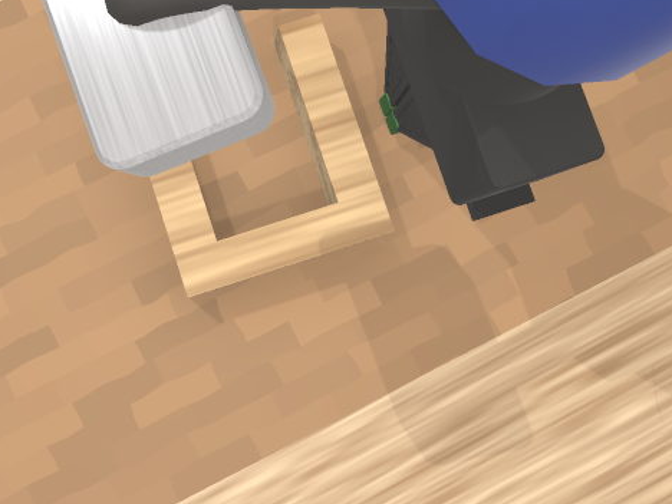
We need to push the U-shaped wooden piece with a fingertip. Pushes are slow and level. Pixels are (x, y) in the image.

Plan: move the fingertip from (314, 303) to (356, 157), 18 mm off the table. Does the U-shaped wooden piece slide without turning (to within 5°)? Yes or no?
No
